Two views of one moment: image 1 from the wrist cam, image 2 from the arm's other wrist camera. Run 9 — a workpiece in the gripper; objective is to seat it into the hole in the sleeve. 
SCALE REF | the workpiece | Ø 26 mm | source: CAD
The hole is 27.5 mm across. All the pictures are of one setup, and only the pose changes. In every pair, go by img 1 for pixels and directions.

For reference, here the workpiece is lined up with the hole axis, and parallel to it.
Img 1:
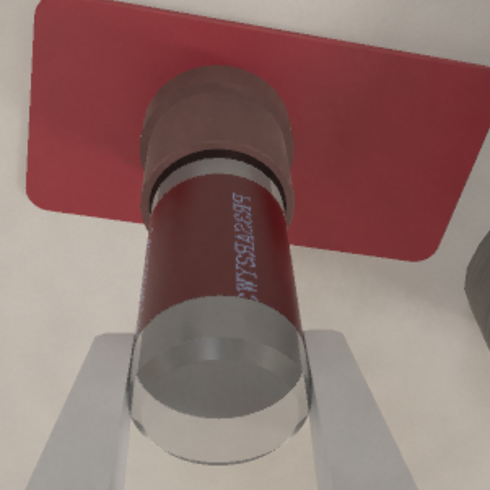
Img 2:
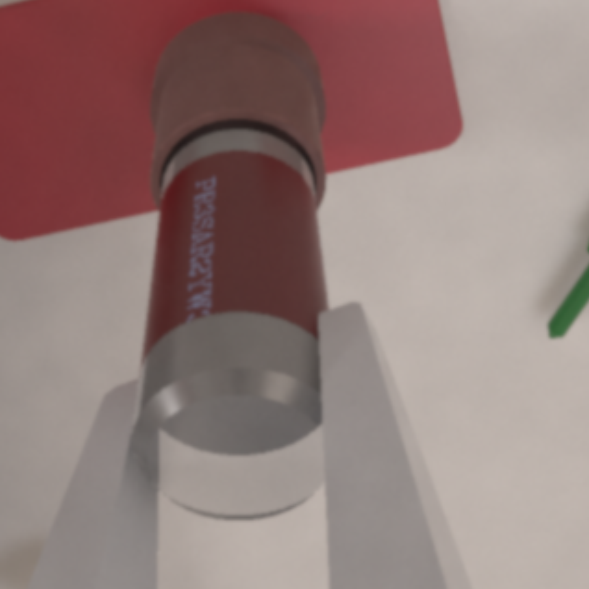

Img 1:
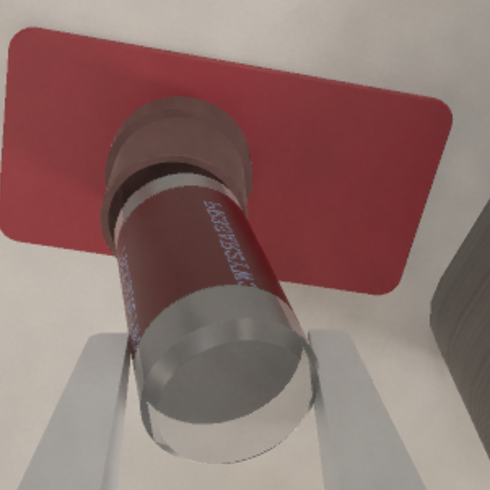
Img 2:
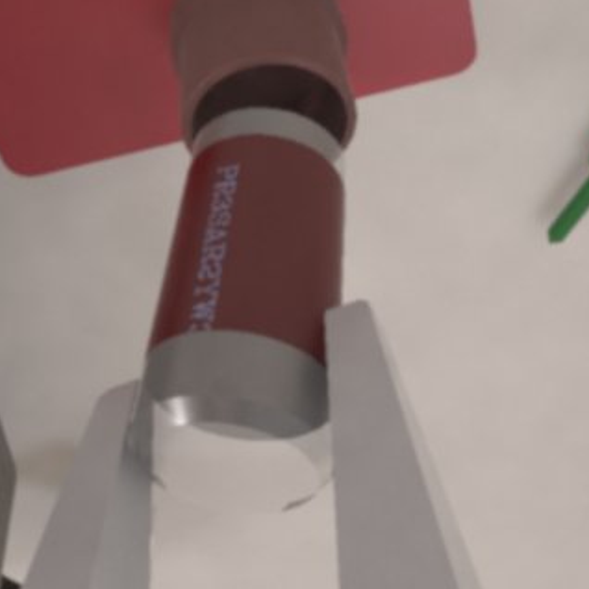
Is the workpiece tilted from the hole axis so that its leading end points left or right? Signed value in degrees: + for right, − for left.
-12

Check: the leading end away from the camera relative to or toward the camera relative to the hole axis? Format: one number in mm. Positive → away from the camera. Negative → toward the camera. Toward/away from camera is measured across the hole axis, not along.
-1.6

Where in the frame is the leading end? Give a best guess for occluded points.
(178, 227)

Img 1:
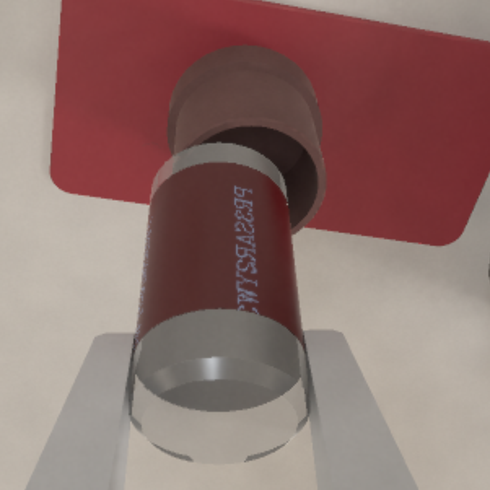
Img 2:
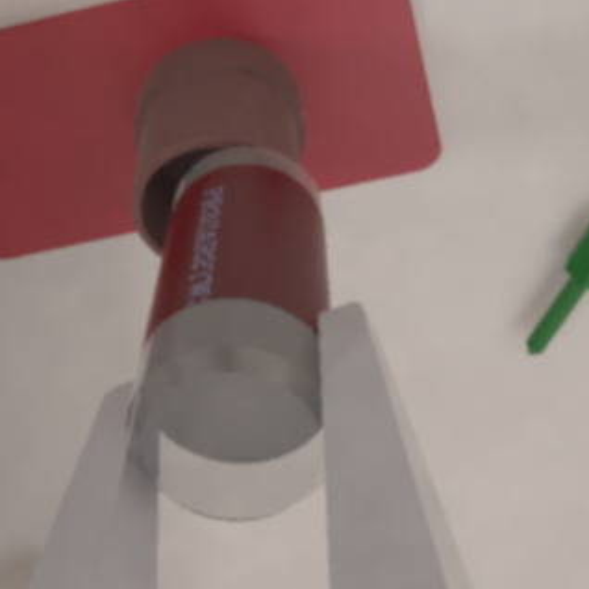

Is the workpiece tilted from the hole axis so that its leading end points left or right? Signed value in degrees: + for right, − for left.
+1

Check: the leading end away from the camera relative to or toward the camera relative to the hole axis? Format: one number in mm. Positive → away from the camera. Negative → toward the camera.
-0.9

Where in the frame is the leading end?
(218, 189)

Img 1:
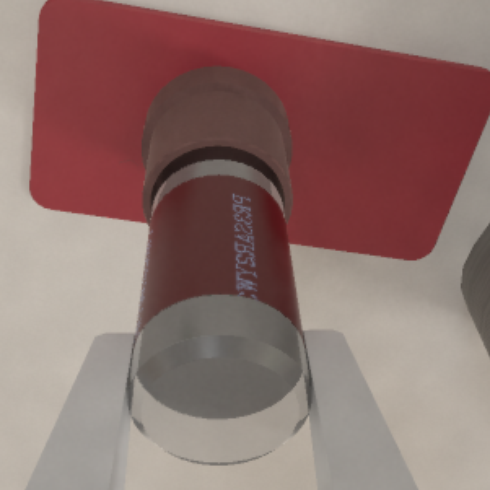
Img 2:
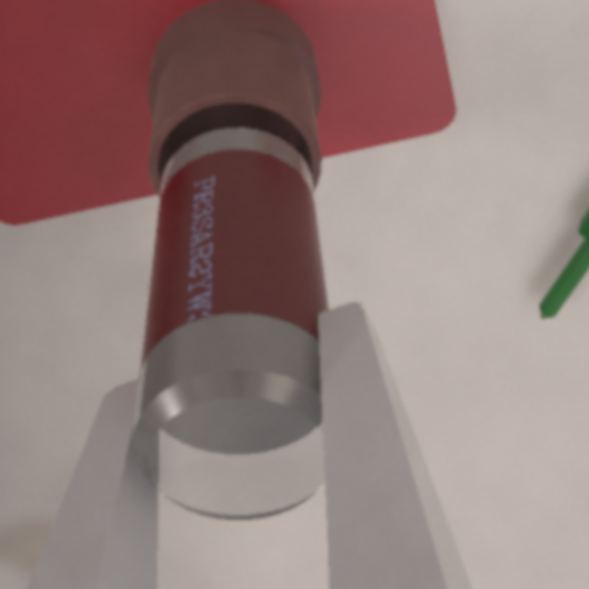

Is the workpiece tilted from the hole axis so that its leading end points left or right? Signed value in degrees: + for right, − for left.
0

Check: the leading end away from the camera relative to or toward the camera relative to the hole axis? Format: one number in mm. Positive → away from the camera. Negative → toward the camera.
-0.7

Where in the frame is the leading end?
(217, 210)

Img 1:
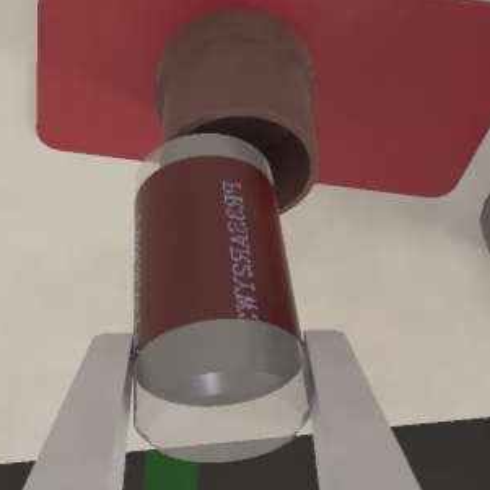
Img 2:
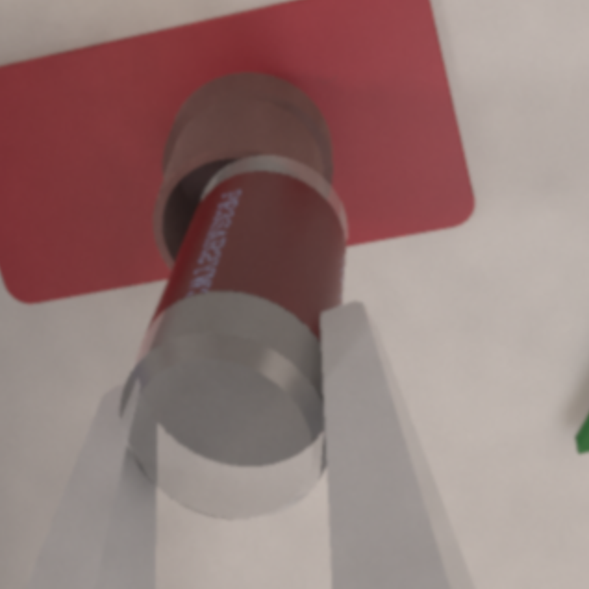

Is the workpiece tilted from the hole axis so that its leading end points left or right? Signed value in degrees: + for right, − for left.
-4

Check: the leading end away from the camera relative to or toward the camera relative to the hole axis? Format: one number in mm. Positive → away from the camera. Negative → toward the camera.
0.0

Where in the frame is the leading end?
(202, 176)

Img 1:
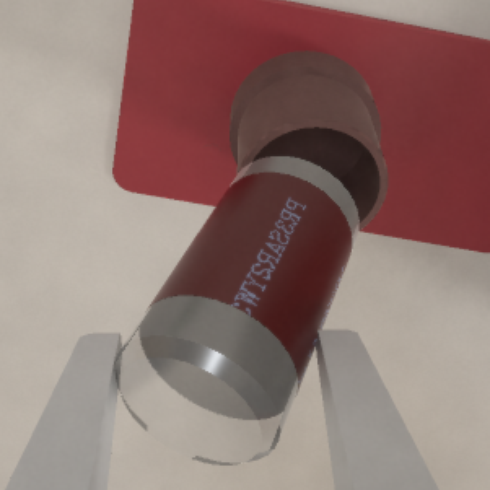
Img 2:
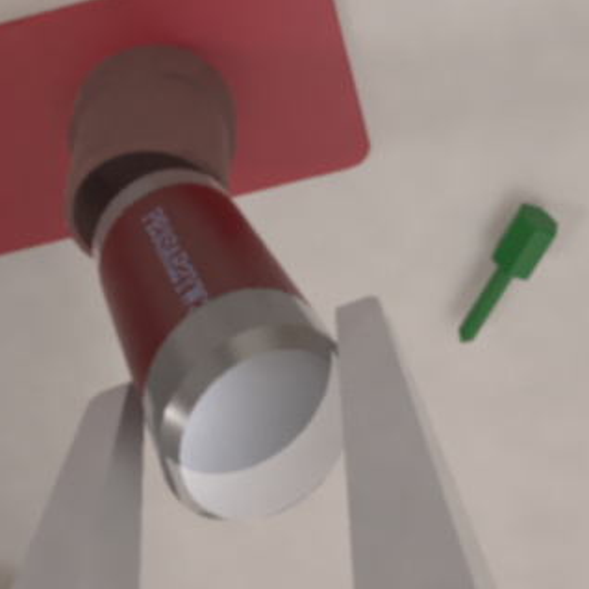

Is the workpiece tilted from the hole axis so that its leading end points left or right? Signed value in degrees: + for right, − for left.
+21

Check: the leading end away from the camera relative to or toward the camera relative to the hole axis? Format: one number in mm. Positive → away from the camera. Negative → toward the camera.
-0.8

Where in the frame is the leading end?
(295, 207)
